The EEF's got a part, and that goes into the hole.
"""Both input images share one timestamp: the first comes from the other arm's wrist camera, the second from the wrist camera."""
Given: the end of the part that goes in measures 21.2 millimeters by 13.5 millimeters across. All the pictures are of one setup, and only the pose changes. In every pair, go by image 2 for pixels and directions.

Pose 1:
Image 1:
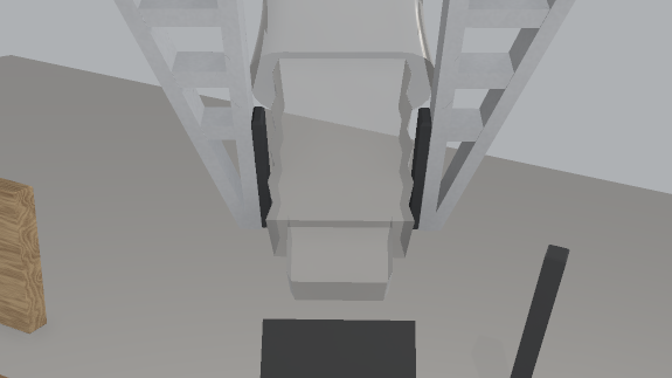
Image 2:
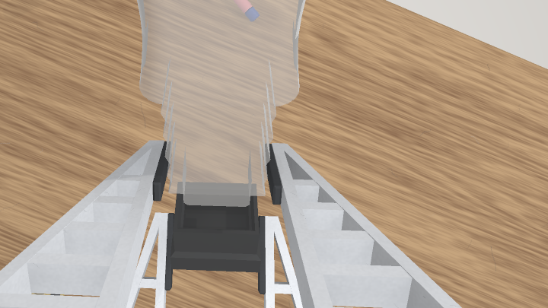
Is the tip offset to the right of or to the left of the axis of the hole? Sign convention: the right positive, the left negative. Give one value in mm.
0.0
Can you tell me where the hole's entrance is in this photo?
(216, 206)
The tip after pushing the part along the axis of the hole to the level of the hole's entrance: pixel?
(216, 206)

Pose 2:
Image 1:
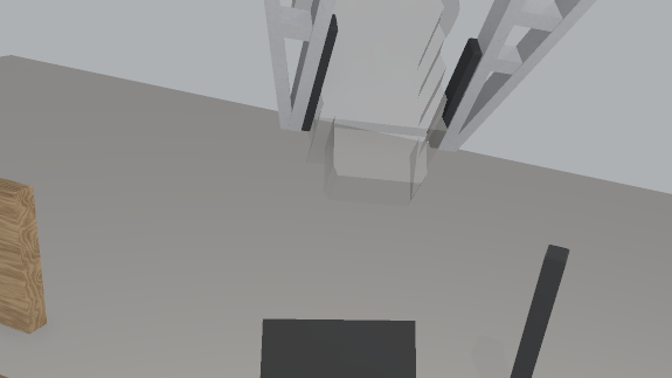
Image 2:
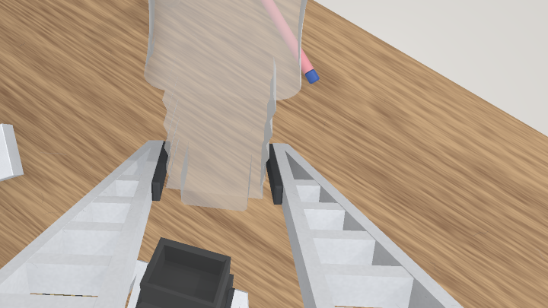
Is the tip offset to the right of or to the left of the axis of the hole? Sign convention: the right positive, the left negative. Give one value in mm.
9.9
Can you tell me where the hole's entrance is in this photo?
(186, 270)
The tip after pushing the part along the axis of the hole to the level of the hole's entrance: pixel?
(212, 255)

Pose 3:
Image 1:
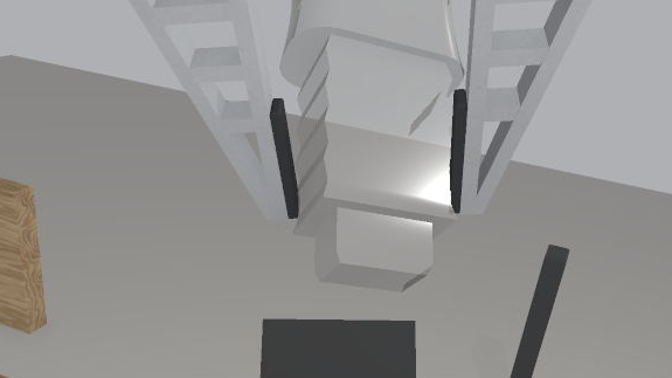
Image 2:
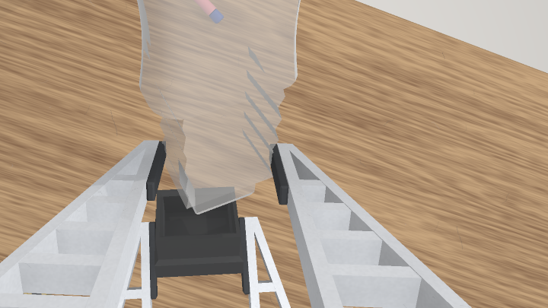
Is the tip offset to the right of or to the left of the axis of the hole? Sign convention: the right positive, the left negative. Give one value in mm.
6.9
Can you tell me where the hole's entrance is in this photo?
(196, 212)
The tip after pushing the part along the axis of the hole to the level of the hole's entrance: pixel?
(216, 211)

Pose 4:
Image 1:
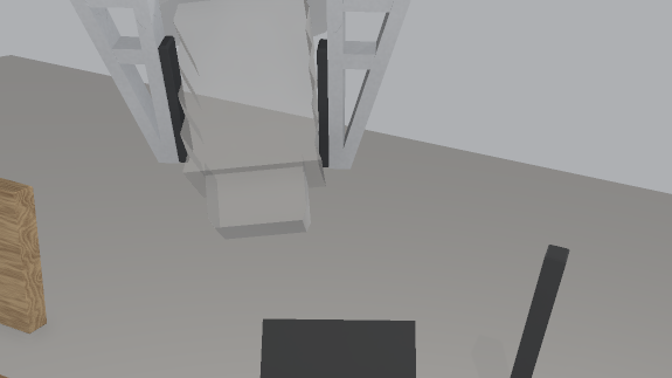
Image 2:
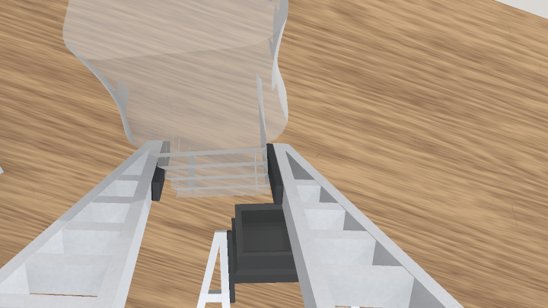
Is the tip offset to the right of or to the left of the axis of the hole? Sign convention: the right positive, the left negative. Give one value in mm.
-17.8
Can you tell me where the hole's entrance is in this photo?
(274, 228)
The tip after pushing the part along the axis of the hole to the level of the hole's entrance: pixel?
(227, 214)

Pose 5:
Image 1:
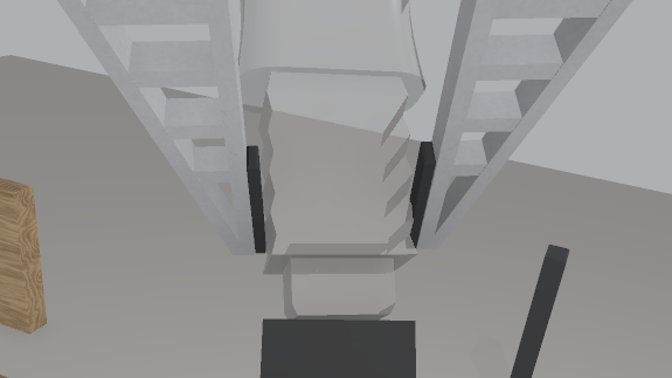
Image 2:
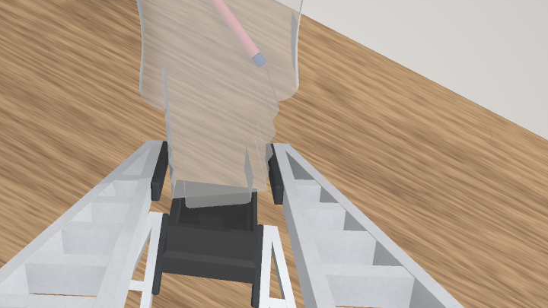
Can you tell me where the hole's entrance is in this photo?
(214, 205)
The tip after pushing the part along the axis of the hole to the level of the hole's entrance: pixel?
(215, 199)

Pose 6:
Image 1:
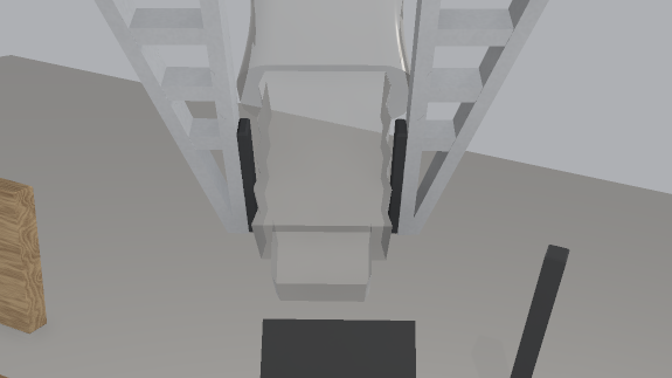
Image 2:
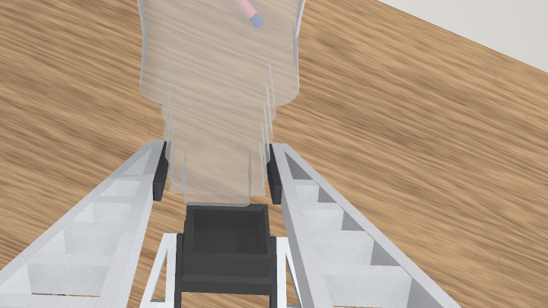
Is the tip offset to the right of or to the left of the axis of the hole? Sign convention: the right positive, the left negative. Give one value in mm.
-4.0
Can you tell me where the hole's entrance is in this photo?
(227, 228)
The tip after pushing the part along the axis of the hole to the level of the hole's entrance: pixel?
(216, 210)
